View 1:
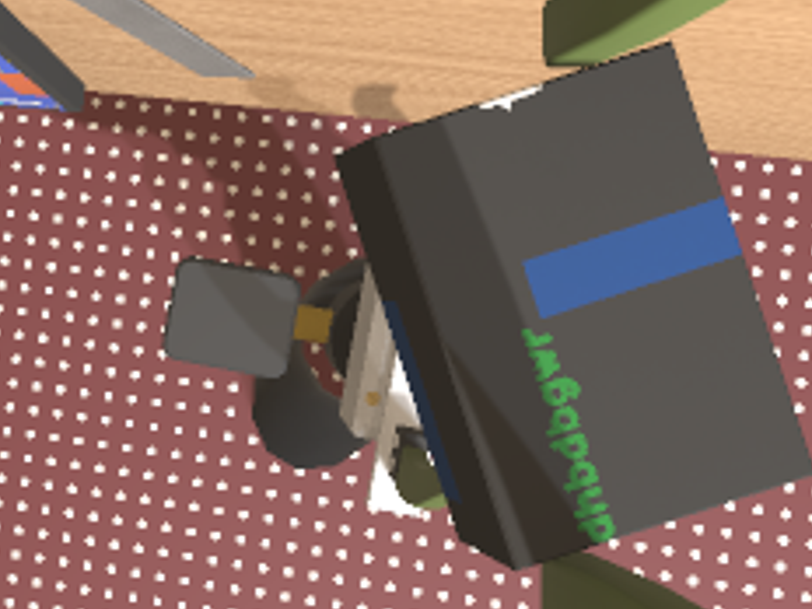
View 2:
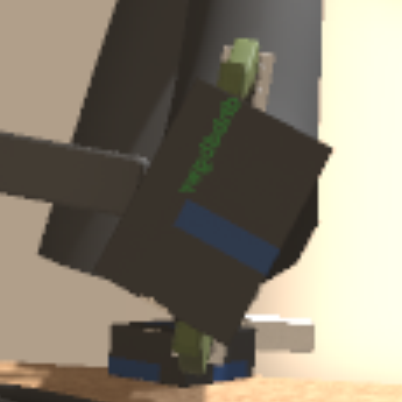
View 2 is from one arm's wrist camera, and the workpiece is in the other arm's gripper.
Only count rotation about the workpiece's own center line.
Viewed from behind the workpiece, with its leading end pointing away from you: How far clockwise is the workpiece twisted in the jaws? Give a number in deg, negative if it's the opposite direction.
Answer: -18
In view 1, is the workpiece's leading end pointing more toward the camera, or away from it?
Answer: Away
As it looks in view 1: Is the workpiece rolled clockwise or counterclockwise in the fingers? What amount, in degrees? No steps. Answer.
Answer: 18° counterclockwise
